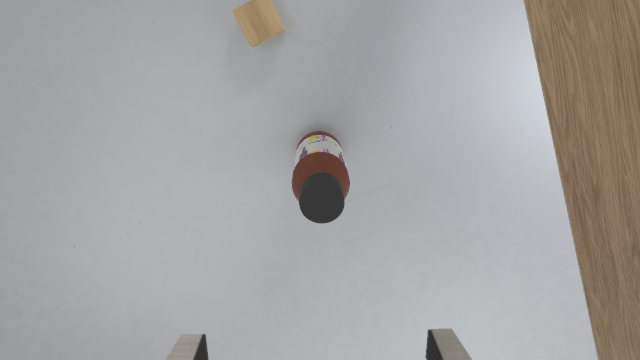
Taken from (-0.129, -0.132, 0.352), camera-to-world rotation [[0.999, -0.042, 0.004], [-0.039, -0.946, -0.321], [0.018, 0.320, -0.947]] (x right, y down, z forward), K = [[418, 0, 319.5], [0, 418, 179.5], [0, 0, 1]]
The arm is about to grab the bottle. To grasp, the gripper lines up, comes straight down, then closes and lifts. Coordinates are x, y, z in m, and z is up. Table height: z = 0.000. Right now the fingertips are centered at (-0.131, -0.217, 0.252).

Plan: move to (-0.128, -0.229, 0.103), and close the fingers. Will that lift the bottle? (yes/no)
yes
